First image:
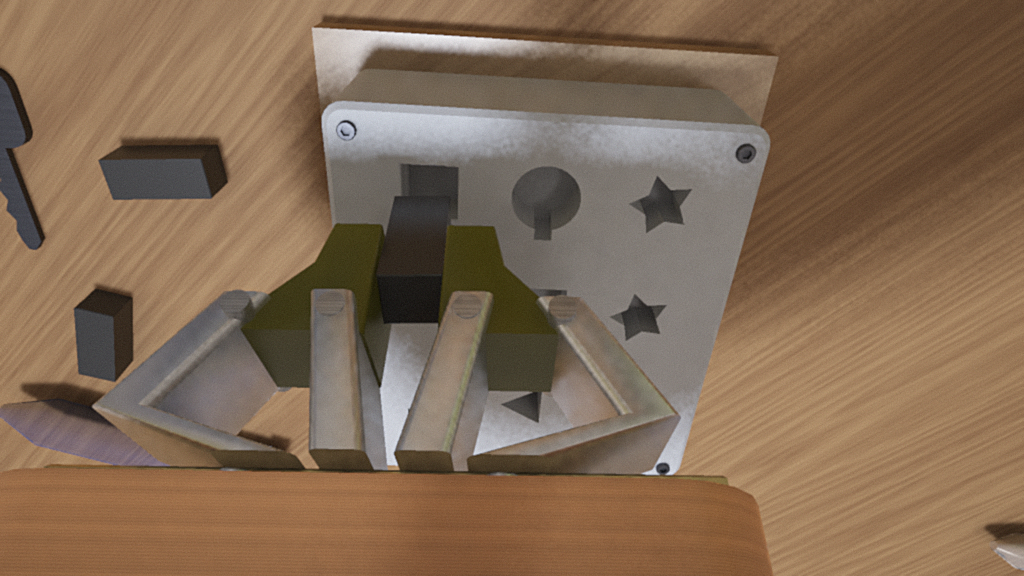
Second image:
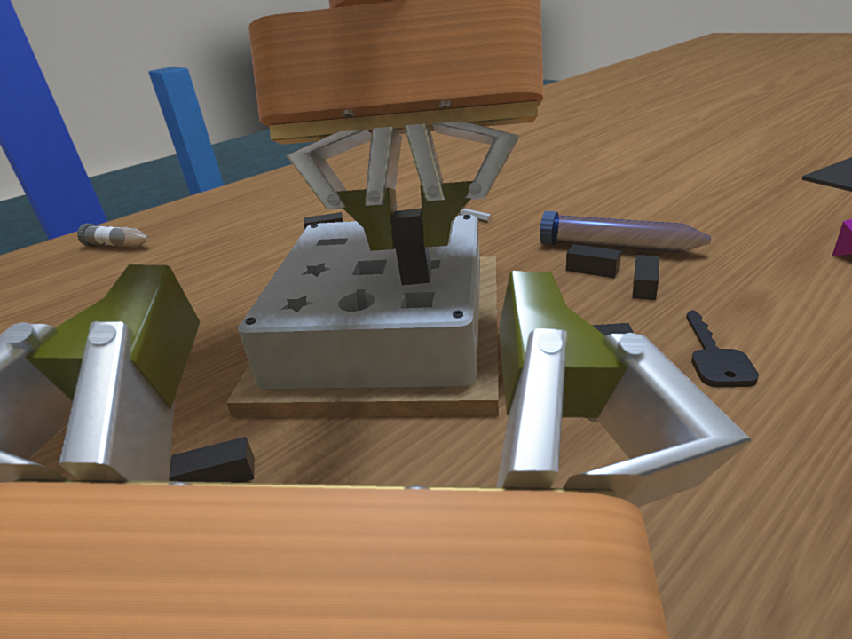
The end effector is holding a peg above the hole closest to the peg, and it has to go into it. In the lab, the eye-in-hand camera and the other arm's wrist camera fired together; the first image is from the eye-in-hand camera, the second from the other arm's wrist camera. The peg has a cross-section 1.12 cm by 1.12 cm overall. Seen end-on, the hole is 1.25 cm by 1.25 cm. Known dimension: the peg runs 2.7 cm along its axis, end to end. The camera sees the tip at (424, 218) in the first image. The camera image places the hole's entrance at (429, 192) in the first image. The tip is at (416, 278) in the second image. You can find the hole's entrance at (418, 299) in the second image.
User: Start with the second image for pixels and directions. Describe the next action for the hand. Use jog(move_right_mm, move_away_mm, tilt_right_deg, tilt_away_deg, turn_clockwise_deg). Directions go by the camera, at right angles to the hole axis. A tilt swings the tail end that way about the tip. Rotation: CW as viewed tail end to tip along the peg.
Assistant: jog(-0.6, -2.3, 1, -7, 2)
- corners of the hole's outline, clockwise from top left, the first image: (400, 164), (458, 167), (457, 220), (402, 217)
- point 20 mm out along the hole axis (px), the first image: (417, 234)
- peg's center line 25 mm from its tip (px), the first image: (413, 293)
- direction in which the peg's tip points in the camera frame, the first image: [-0.03, -0.61, 0.79]
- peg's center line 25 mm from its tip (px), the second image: (407, 218)
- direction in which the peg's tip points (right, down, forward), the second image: [0.13, 0.89, 0.44]
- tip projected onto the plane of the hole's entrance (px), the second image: (419, 296)
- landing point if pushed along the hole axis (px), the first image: (428, 202)
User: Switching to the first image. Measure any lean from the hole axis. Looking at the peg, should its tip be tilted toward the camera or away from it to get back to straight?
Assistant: away
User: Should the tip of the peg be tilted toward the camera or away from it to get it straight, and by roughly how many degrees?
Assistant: Away from the camera, 5°
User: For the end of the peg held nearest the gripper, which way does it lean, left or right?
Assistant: right
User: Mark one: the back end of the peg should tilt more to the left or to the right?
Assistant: left
